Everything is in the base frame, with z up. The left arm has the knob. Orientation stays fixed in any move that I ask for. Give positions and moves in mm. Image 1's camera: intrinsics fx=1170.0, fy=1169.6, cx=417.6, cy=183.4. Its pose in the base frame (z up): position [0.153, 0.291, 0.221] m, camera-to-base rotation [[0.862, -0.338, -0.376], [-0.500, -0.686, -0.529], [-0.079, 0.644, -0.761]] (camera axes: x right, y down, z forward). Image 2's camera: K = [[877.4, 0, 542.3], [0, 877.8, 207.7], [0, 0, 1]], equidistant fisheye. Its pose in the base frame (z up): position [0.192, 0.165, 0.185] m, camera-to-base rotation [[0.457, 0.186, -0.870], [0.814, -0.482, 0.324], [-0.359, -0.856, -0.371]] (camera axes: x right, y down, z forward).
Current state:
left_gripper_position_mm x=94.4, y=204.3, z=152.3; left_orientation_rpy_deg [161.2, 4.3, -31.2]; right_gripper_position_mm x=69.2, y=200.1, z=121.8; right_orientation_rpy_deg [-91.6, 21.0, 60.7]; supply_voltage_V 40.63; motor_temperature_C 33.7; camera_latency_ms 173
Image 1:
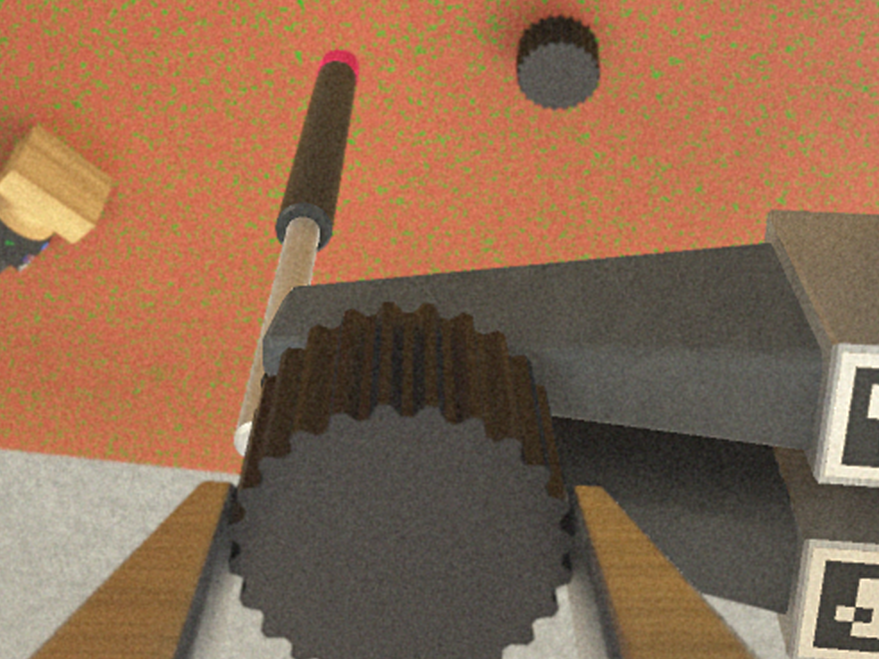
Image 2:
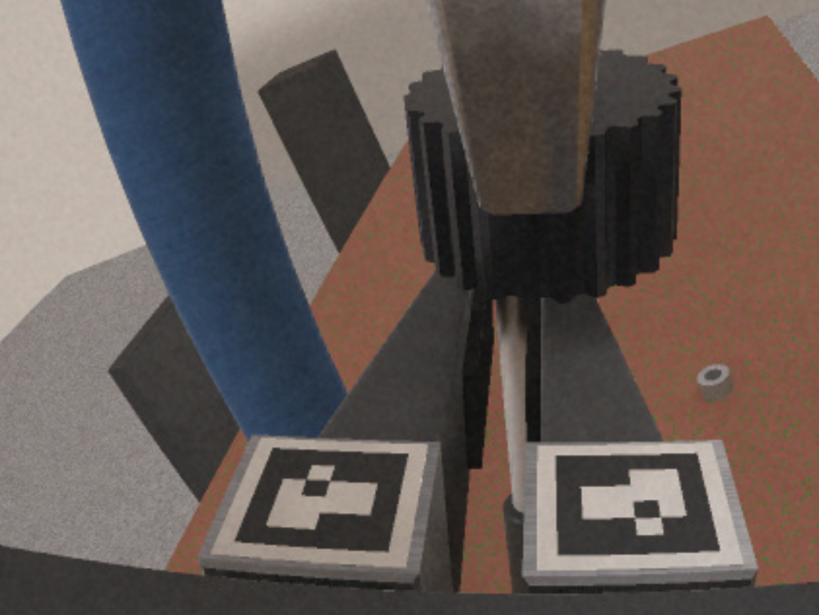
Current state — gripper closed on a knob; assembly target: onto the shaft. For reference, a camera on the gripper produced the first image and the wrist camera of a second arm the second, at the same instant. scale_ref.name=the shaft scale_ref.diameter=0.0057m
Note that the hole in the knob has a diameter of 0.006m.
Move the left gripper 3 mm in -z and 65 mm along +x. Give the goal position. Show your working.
Now at x=94.4, y=204.3, z=152.3
Move by x=65.0, y=0.0, z=-3.0
x: 94.4 + 65.0 = 159.4
y: 204.3 + 0.0 = 204.3
z: 152.3 - 3.0 = 149.3
Answer: x=159.4, y=204.3, z=149.3
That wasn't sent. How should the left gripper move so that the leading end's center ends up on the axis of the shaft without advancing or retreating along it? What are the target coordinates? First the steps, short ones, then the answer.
Now at x=94.4, y=204.3, z=152.3
Move by x=-18.3, y=3.6, z=3.5
x: 94.4 - 18.3 = 76.1
y: 204.3 + 3.6 = 207.9
z: 152.3 + 3.5 = 155.8
Answer: x=76.1, y=207.9, z=155.8
